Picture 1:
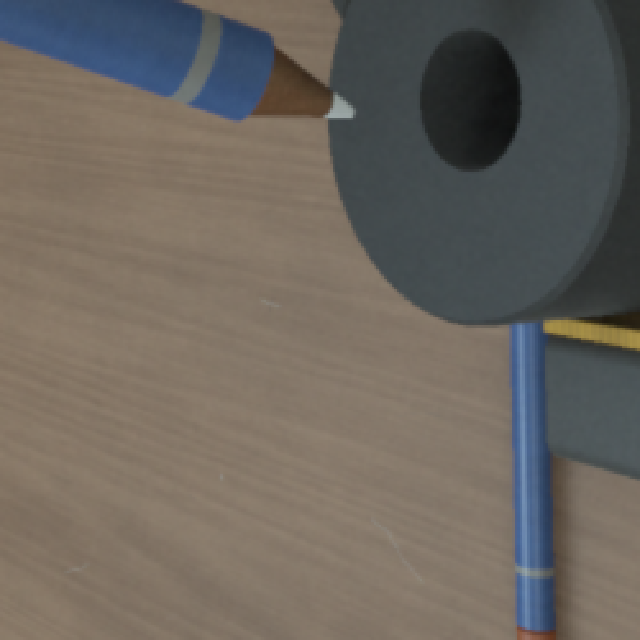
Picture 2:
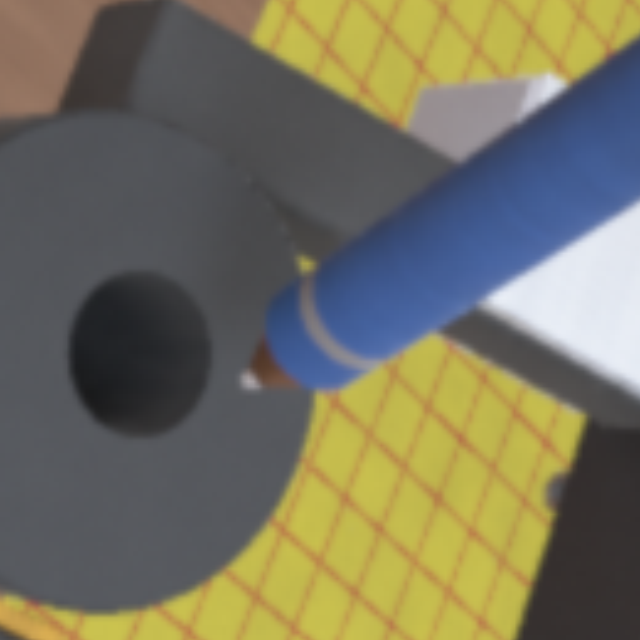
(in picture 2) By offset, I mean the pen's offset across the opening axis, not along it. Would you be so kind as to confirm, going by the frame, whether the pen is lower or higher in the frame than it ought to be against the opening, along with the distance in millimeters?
Lower, 1.5 mm
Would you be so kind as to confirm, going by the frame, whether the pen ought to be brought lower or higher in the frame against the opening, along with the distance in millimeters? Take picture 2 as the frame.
Higher, 1.5 mm
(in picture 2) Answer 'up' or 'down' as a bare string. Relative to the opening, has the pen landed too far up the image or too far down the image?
down
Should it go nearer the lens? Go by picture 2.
Yes
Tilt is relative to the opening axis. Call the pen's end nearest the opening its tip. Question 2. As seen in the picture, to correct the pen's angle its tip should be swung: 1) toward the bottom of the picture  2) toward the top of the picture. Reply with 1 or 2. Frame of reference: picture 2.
2
